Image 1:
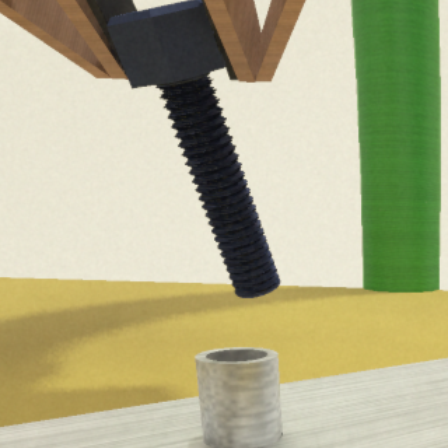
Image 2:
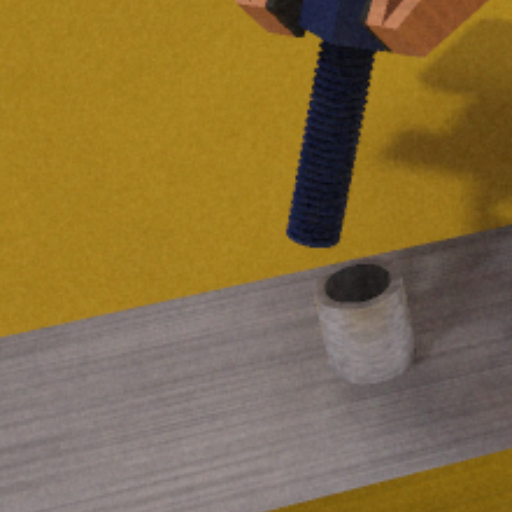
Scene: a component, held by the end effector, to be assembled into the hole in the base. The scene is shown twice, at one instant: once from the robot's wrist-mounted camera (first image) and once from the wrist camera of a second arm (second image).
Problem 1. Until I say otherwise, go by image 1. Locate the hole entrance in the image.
[237, 355]
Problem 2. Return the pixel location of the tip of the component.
[258, 288]
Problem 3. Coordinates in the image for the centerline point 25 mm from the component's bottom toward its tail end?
[177, 64]
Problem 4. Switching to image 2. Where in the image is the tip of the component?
[312, 237]
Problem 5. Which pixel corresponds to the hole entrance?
[357, 283]
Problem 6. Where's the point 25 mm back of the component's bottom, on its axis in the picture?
[352, 23]
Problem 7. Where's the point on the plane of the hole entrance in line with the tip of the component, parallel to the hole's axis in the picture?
[325, 294]
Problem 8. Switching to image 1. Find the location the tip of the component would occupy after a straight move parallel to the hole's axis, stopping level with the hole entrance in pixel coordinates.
[262, 350]
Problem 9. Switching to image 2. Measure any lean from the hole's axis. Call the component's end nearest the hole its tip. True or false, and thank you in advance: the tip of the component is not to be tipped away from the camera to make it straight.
False
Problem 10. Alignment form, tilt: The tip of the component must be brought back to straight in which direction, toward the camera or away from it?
The tip must be brought back 8° away from the camera.
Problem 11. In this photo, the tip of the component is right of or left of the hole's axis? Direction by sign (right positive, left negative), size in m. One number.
-0.0037
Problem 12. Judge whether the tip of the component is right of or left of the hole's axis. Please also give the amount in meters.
left, 0.0037 m
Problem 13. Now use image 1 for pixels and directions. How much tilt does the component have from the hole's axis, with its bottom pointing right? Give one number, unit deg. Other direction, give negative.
16
